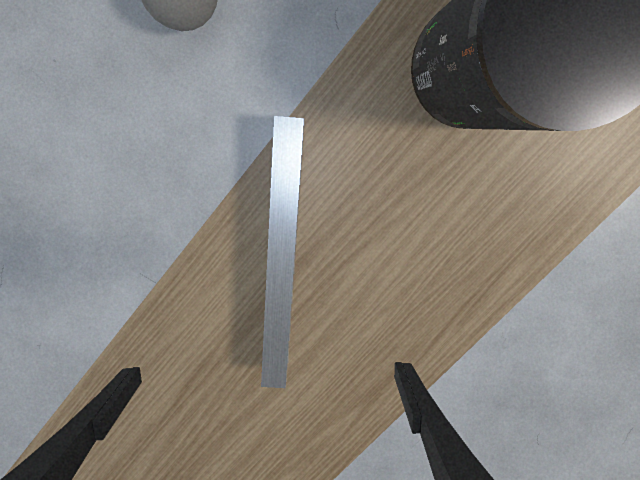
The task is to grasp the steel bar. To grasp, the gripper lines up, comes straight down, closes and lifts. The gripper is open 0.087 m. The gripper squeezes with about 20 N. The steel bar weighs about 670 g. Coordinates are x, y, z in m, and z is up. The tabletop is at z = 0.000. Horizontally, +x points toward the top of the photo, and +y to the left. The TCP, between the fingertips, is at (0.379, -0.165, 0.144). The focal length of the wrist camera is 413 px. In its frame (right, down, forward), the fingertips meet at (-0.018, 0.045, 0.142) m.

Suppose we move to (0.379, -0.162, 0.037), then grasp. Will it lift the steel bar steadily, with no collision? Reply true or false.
false

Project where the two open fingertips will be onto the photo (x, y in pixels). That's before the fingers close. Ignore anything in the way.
(207, 269) and (354, 266)

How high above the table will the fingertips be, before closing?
0.037 m
